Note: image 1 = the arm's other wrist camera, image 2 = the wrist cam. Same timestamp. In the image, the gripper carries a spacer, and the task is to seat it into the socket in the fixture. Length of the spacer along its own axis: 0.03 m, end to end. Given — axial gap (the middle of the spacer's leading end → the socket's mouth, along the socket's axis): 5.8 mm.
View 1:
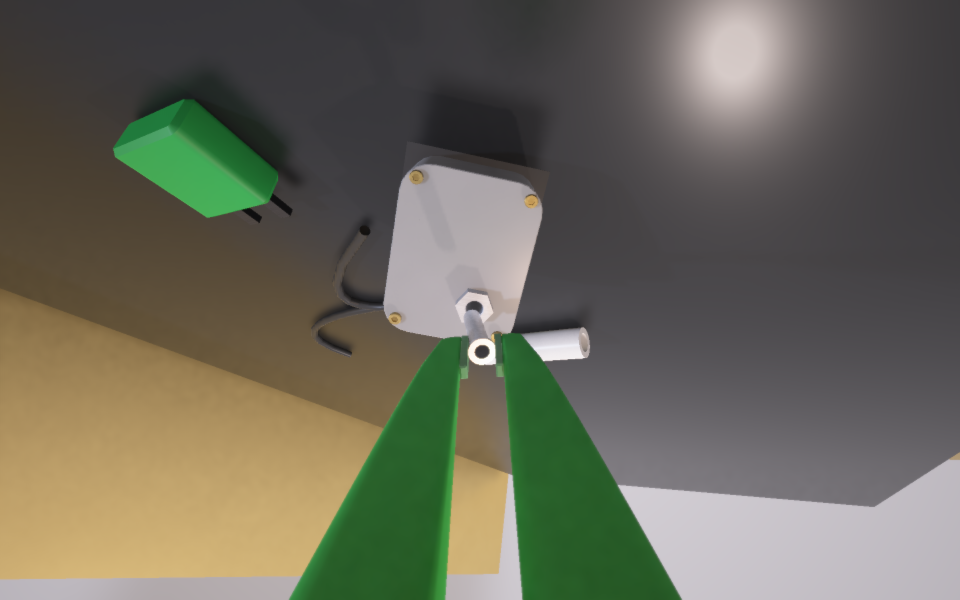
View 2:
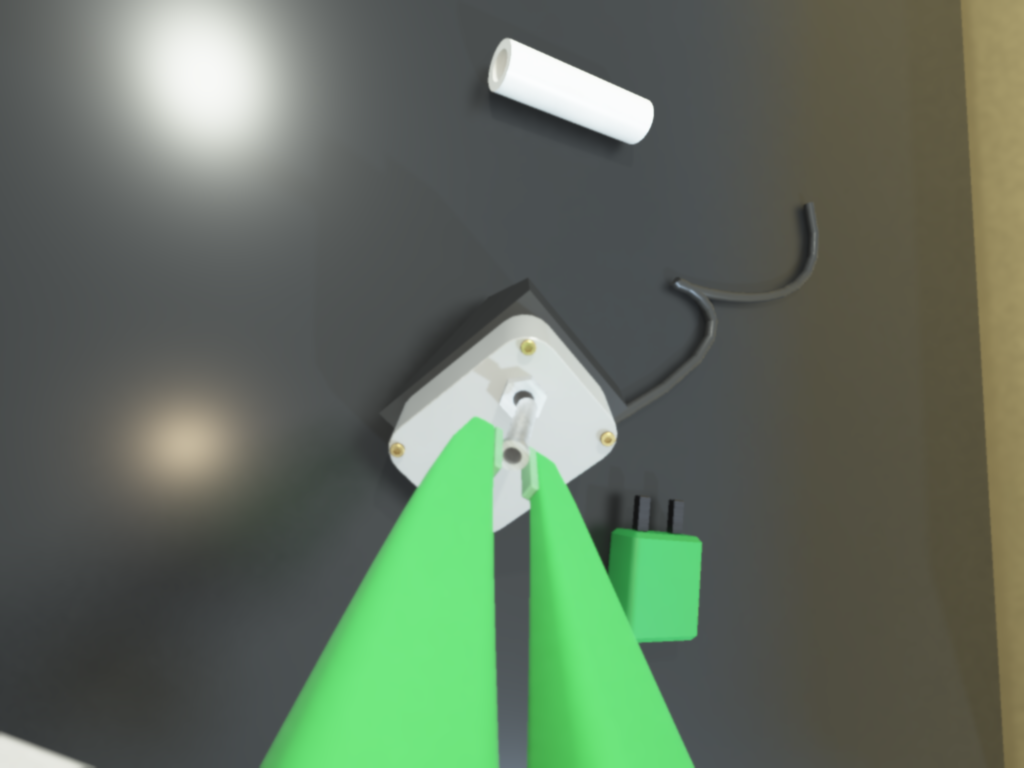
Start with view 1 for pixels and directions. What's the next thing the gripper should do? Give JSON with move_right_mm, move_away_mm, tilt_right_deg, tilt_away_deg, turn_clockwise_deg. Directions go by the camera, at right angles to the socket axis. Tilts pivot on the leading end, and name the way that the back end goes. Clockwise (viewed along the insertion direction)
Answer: {"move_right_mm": 0.8, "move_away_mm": -1.0, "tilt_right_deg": -7, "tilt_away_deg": 5, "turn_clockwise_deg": 0}
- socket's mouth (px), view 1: [474, 309]
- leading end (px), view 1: [471, 317]
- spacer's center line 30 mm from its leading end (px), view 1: [482, 351]
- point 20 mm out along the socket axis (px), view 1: [473, 333]
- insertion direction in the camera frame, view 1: [0.00, -0.39, 0.92]
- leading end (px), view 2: [527, 407]
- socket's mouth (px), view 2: [523, 400]
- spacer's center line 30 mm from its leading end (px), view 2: [512, 455]
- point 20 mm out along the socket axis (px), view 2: [524, 429]
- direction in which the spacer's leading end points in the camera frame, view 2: [0.15, -0.37, 0.92]
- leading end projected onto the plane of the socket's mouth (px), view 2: [526, 399]
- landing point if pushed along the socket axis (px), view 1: [472, 311]
